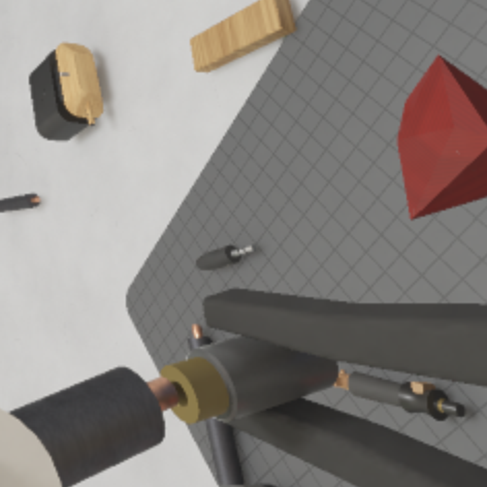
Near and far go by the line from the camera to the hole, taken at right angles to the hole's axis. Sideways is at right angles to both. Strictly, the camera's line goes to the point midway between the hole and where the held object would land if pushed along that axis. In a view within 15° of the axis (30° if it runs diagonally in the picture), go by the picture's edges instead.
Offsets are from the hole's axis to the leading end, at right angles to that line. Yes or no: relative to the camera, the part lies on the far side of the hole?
No
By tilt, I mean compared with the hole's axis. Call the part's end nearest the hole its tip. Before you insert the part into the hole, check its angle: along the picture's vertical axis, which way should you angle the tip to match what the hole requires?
Down
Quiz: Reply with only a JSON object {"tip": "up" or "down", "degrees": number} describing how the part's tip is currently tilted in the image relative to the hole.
{"tip": "up", "degrees": 5}
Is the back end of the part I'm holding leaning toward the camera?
Yes.
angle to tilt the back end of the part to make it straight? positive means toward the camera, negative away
-3°
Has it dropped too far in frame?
No
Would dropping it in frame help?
Yes
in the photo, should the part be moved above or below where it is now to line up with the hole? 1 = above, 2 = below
2
